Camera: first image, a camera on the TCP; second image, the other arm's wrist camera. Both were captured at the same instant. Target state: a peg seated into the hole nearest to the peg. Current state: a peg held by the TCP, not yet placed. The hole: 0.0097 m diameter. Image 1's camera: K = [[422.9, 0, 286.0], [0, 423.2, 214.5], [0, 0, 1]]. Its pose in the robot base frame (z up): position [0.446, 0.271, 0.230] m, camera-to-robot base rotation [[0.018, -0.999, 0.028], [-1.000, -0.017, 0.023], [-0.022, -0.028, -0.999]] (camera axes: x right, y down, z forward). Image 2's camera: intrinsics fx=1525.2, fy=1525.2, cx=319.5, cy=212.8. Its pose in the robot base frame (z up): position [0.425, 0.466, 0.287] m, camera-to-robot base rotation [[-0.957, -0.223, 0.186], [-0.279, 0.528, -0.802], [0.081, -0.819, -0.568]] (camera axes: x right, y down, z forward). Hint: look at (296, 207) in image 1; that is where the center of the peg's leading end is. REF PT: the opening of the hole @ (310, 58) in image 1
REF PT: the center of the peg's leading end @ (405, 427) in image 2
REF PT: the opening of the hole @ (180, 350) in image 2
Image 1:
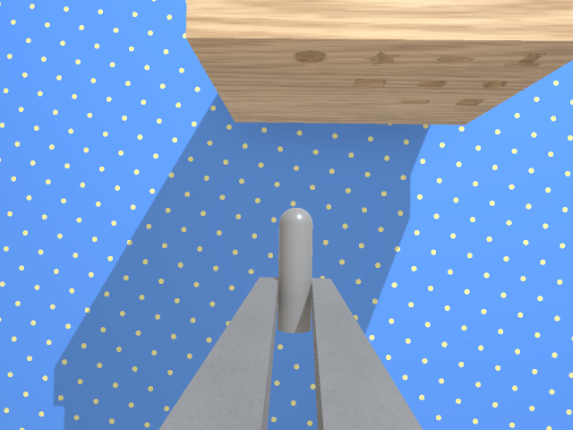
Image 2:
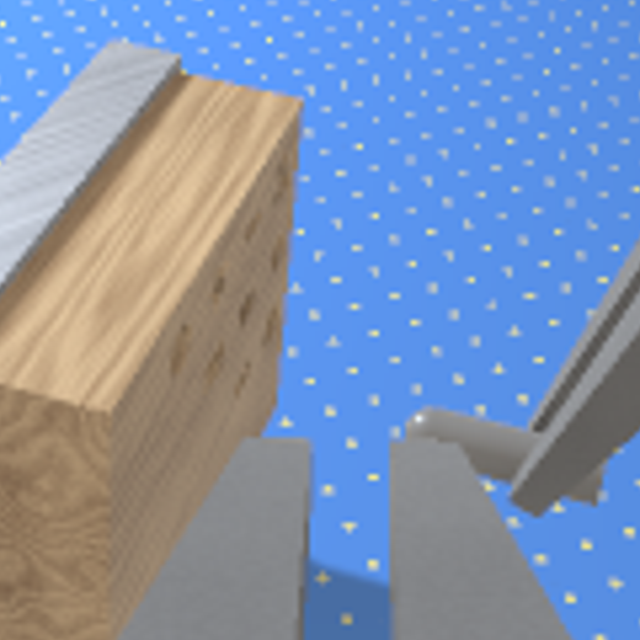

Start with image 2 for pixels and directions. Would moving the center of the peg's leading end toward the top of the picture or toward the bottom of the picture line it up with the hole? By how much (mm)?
Up, 3.3 mm

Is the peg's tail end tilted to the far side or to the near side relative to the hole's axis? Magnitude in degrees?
0 deg

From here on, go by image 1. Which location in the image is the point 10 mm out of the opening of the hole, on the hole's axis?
(309, 93)

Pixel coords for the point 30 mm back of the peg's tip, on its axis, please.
(294, 314)

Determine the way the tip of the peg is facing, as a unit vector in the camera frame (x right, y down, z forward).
[0.02, -1.00, 0.03]

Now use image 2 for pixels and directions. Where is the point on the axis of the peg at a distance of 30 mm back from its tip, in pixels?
(578, 472)

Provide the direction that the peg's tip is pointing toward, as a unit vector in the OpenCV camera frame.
[-0.96, -0.22, 0.19]

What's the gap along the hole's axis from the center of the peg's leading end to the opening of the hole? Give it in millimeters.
42.2 mm

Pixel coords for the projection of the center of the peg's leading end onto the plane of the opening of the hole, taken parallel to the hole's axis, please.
(174, 368)

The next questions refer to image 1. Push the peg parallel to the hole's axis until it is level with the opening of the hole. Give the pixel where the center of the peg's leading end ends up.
(298, 60)

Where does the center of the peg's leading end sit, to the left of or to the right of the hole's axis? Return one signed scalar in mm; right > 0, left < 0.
-3.2

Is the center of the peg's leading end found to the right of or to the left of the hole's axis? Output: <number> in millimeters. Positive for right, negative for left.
-3.2
